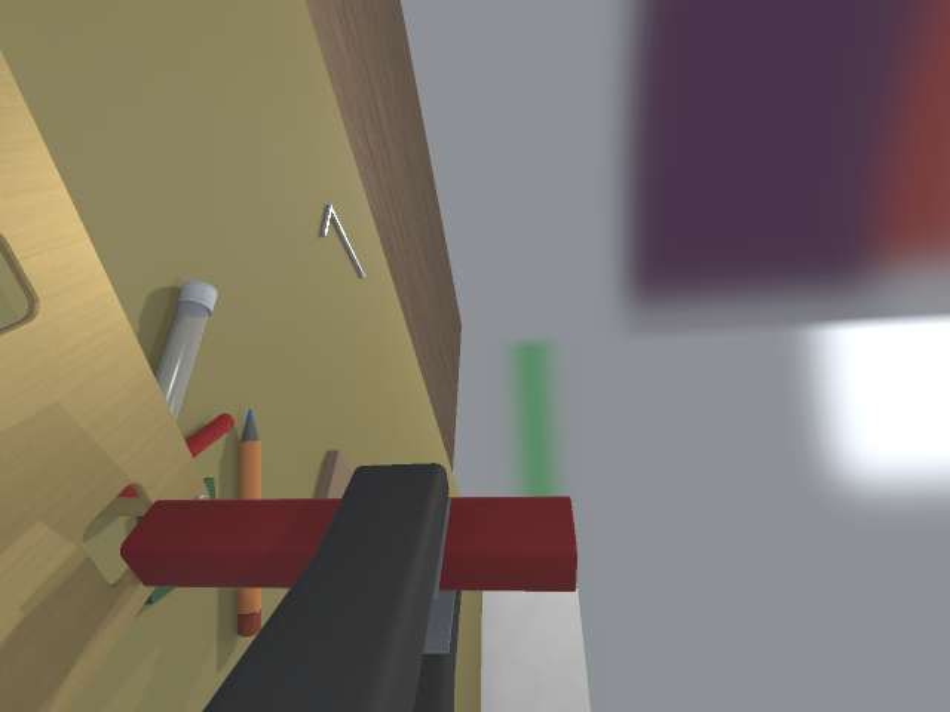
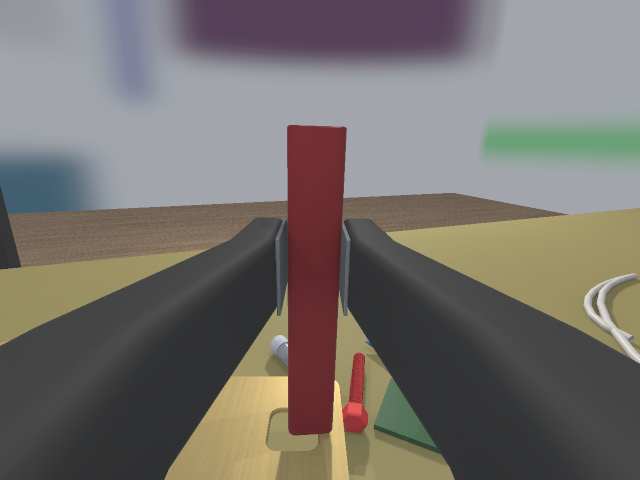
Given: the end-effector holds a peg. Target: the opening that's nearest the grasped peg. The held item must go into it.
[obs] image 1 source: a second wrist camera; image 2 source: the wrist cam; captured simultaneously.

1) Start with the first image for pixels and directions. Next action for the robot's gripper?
Turn the peg 4.6° clockwise, as seen from its back end. Shift the peg 2.0 mm toward the top of the picture and 5.6 mm nearer to the camera. Then guide it straight in.
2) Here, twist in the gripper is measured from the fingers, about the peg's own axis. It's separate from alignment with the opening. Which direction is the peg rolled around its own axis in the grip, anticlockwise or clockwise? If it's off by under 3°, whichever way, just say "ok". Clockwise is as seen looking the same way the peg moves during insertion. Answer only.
anticlockwise
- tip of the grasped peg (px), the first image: (152, 542)
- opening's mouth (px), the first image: (126, 533)
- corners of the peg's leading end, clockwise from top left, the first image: (158, 495), (184, 535), (147, 591), (114, 550)
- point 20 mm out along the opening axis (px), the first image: (209, 532)
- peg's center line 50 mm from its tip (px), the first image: (358, 542)
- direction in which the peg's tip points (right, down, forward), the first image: [-0.99, 0.04, 0.11]
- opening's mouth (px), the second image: (293, 427)
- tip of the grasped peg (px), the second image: (309, 416)
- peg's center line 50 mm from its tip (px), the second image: (312, 288)
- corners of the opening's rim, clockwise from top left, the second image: (272, 408), (317, 408), (318, 449), (265, 449)
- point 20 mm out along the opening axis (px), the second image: (293, 379)
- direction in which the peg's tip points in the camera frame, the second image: [-0.03, 0.95, 0.30]
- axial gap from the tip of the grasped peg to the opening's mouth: 2.5 mm
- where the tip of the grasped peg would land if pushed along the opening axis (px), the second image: (309, 422)
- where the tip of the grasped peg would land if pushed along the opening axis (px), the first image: (143, 542)
